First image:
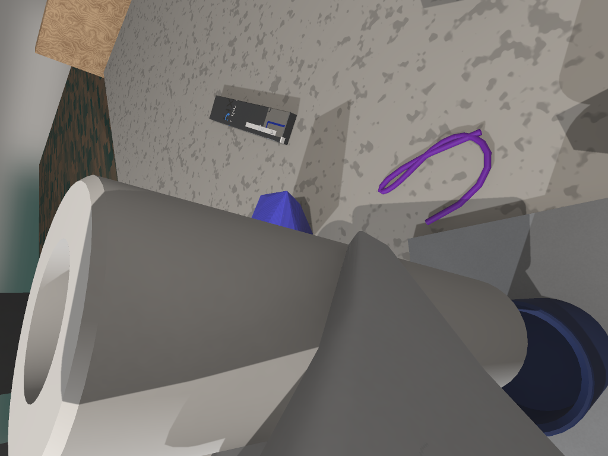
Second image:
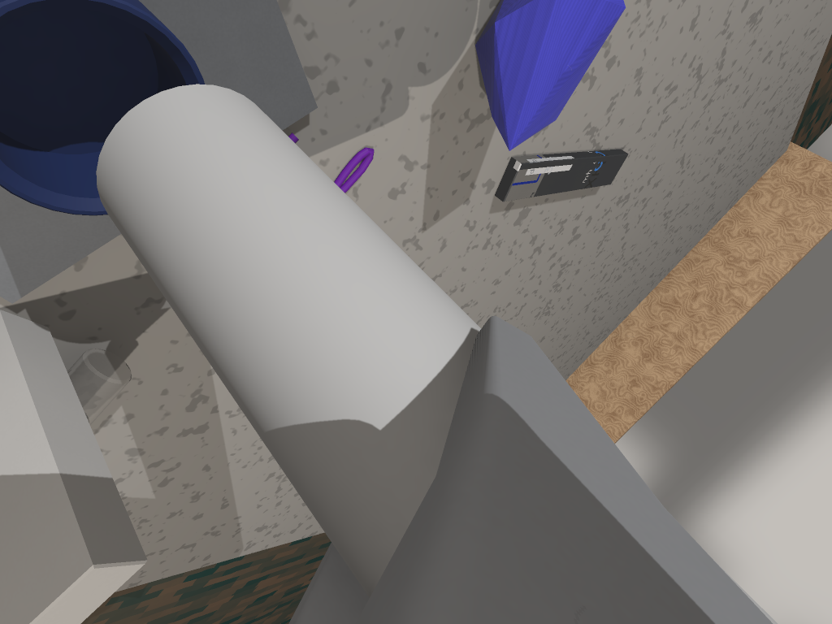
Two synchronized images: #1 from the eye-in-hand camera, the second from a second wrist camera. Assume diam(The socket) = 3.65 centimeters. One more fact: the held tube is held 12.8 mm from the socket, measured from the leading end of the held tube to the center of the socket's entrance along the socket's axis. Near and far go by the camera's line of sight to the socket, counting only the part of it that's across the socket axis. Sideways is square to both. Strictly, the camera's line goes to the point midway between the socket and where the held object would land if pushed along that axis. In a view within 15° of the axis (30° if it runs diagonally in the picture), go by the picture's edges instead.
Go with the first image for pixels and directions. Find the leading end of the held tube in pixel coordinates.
(466, 333)

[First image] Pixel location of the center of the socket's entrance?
(512, 365)

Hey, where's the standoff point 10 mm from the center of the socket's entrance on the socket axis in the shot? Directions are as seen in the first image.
(502, 370)

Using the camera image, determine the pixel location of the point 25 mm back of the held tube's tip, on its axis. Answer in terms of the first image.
(428, 331)

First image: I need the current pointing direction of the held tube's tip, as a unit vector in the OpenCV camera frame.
[0.73, 0.20, 0.66]

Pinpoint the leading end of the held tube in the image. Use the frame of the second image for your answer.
(196, 172)

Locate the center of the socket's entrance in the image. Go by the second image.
(98, 119)

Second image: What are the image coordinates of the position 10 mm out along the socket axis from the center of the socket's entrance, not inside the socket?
(116, 144)

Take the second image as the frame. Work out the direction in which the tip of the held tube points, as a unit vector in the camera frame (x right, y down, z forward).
[-0.64, -0.67, 0.38]

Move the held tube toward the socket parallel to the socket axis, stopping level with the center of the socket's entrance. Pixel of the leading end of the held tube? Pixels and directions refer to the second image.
(171, 142)

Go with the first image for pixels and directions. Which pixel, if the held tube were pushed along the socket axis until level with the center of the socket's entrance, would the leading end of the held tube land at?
(480, 330)

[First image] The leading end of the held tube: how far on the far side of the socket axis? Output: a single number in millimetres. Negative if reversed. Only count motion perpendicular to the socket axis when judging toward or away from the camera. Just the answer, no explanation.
4.5

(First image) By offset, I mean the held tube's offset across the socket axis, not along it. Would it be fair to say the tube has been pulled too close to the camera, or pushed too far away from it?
pushed

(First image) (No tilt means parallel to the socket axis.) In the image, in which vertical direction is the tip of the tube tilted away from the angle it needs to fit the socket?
Down

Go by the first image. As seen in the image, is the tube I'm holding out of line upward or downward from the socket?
upward

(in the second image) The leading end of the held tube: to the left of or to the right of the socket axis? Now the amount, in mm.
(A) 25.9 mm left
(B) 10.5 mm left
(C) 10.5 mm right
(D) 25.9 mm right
C

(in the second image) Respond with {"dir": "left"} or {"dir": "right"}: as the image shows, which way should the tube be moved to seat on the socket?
{"dir": "left"}
